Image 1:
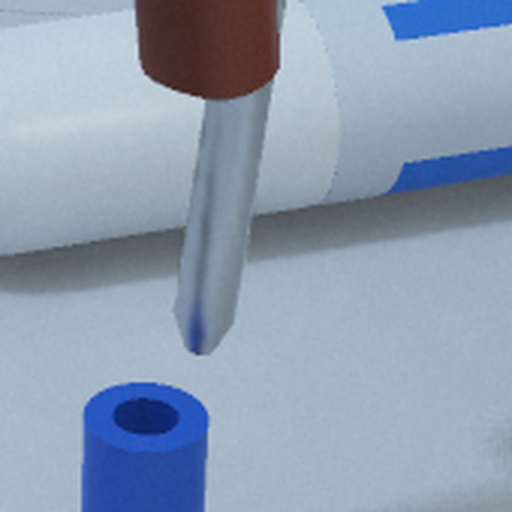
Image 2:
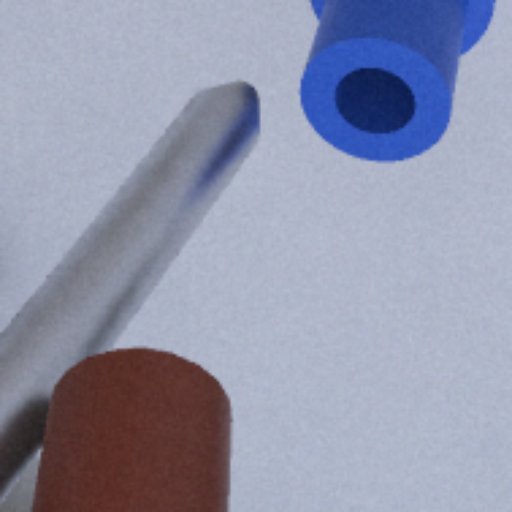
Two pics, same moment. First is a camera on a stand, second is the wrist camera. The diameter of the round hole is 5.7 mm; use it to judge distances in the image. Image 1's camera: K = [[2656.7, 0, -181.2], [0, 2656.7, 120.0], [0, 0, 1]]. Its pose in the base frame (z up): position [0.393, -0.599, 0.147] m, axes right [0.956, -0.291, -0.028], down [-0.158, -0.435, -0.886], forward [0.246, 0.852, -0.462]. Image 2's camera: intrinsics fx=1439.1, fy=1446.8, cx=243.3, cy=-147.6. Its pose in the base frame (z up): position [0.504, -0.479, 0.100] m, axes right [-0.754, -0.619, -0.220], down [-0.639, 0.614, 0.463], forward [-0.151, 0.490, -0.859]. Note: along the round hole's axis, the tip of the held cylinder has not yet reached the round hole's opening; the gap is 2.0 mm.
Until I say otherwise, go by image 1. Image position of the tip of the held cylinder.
x=198, y=349

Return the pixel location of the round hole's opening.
x=145, y=416

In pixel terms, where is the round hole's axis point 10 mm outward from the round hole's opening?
x=149, y=316

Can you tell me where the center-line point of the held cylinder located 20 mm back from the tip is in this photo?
x=232, y=132

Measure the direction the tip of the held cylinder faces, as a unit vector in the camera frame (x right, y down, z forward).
[-0.10, 0.95, 0.30]

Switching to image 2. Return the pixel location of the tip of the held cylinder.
x=243, y=95

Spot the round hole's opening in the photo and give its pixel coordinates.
x=374, y=101

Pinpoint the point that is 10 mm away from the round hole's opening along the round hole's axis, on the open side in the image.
x=352, y=197

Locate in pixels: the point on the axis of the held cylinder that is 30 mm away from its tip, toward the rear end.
x=2, y=412

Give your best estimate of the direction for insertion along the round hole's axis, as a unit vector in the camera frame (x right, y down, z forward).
[0.22, -0.46, 0.86]

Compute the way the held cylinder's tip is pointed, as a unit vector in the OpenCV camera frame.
[0.42, -0.42, 0.80]

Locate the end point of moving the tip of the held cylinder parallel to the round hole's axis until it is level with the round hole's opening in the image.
x=249, y=78

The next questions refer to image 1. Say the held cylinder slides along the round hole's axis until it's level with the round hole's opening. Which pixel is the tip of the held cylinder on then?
x=198, y=369

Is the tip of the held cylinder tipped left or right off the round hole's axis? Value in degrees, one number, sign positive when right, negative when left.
-6

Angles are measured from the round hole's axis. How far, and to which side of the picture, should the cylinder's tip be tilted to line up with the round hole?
6° to the right

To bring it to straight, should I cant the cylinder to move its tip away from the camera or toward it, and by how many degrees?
Tip away from the camera, 11°

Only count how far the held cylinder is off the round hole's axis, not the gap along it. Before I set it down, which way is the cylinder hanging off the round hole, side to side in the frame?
Right

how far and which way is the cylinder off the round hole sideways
4 mm right

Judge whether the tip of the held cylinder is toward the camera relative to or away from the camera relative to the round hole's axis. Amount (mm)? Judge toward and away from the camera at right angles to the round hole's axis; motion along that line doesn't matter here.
away, 8 mm

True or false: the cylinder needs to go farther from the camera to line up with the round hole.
False
